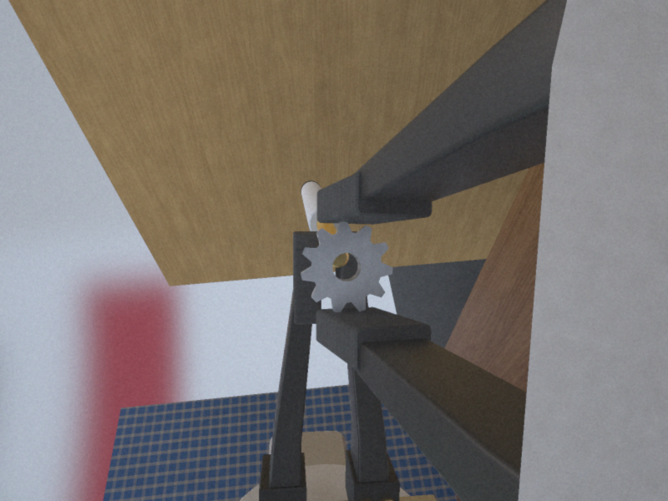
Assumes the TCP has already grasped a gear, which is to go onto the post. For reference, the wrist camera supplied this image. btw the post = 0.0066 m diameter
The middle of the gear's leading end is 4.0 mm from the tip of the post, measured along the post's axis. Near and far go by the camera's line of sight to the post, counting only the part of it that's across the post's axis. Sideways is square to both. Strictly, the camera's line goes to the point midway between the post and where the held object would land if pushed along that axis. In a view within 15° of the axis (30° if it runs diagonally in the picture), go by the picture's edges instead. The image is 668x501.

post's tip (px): [338, 257]
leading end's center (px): [344, 266]
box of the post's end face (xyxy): [329, 249, 346, 265]
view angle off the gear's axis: 5 degrees
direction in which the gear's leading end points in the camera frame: [-0.05, 0.00, 1.00]
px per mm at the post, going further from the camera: 3.2
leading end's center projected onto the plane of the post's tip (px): [342, 262]

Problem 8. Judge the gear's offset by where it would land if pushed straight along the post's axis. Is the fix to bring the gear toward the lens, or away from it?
Toward the lens, 1.9 mm.

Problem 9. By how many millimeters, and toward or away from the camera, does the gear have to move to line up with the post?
1.9 mm toward the camera.

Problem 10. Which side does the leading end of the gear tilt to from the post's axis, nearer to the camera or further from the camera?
further
